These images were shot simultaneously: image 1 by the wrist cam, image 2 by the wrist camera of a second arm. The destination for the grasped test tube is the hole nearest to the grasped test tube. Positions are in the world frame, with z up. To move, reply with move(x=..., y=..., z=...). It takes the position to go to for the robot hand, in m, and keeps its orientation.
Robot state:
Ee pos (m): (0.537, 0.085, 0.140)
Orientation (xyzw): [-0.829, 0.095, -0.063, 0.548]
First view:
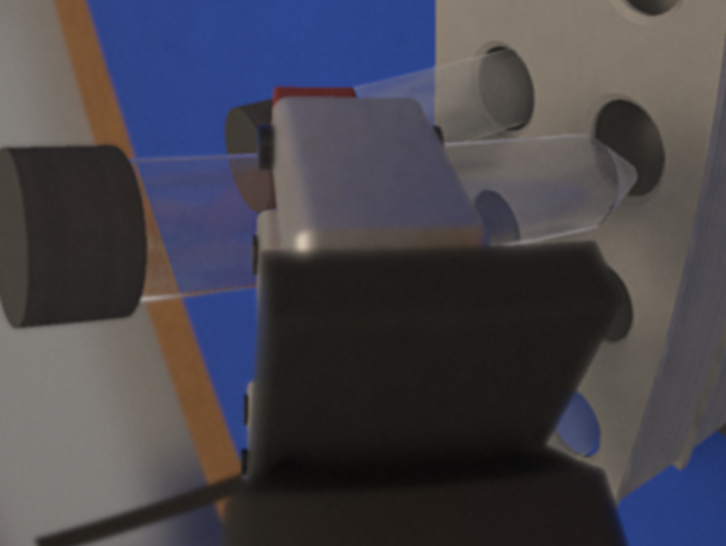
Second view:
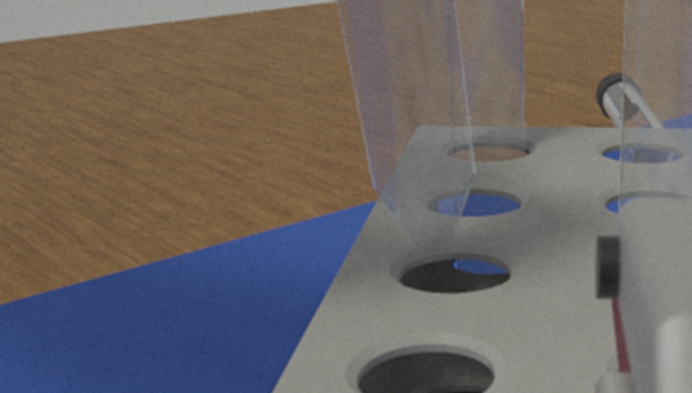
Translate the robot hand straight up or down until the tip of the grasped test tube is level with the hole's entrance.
move(x=0.537, y=0.085, z=0.138)
